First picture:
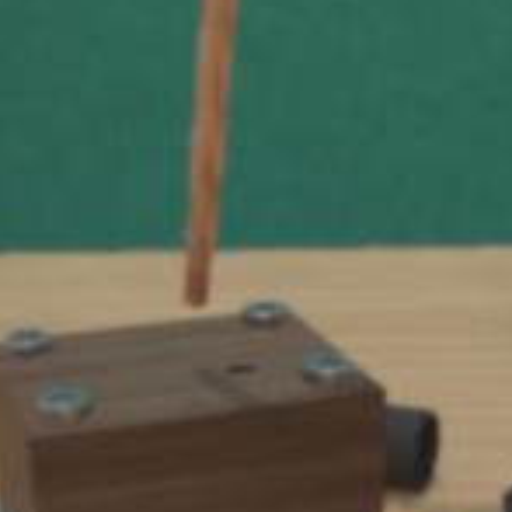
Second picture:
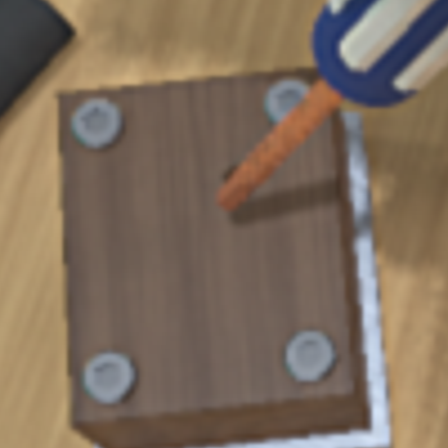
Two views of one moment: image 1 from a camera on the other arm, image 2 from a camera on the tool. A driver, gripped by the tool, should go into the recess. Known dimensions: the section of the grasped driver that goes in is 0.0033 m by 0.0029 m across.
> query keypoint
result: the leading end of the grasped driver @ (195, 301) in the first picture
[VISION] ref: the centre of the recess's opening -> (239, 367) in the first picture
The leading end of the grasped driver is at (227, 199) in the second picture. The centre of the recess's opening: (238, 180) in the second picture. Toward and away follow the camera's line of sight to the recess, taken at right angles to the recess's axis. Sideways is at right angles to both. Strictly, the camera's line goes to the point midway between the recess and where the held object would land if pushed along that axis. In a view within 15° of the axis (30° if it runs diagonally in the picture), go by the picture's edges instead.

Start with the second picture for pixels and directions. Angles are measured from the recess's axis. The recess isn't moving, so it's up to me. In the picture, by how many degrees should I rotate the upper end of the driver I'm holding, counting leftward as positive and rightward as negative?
22°
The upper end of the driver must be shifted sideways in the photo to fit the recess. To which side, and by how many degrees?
Left, 22°
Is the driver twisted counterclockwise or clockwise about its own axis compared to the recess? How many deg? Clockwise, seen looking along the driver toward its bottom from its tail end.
Can't tell exactly from this view: probably between 27° clockwise and 13° counterclockwise. I'd look again from closer, or from another side.
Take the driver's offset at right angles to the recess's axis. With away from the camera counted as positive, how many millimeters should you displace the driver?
4.9 mm
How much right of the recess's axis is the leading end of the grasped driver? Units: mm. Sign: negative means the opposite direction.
-2.2
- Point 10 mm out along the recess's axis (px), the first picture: (237, 291)
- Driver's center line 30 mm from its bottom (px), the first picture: (212, 88)
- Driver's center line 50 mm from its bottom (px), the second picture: (362, 57)
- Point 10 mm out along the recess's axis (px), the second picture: (227, 156)
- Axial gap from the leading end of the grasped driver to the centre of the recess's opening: 9.3 mm
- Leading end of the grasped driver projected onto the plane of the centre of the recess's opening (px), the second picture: (238, 220)
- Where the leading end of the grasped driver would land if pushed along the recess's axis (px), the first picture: (198, 372)
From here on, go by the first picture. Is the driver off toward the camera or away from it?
toward
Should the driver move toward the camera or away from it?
away
